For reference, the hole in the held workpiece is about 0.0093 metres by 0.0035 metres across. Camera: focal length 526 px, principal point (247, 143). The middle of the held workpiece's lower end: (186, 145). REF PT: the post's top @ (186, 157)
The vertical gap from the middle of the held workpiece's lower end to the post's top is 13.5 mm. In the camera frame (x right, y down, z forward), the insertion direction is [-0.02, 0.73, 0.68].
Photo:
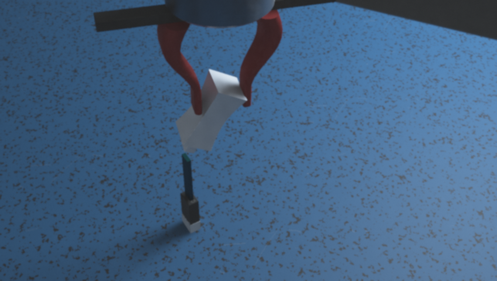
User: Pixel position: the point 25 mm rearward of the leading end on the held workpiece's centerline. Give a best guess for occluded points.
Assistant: (204, 119)

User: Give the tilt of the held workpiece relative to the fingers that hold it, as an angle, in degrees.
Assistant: 31°

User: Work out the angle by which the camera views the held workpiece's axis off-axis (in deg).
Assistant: 55°

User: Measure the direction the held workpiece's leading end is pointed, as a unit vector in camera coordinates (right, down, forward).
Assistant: [-0.52, 0.69, 0.51]

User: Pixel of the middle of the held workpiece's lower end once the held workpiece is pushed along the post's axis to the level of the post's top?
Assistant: (187, 160)

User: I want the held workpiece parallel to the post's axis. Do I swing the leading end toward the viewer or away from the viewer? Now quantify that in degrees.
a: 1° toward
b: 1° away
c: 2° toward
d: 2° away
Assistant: d

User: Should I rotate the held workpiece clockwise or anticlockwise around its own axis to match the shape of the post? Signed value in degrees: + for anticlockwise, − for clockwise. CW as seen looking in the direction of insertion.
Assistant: 13

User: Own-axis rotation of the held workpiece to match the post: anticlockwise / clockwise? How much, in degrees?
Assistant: Anticlockwise, 13°

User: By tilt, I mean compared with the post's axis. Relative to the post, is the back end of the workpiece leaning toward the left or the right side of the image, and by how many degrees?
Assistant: Toward the right side, 31 degrees

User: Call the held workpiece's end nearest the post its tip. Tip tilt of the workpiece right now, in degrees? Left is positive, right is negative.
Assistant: +31°

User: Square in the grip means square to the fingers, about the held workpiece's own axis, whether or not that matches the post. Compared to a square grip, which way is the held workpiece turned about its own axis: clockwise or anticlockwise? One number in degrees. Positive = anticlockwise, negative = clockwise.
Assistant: 2

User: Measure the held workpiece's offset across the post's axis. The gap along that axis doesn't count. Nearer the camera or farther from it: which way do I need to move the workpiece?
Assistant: Farther from it.

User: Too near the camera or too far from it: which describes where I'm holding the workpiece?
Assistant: Too near the camera.
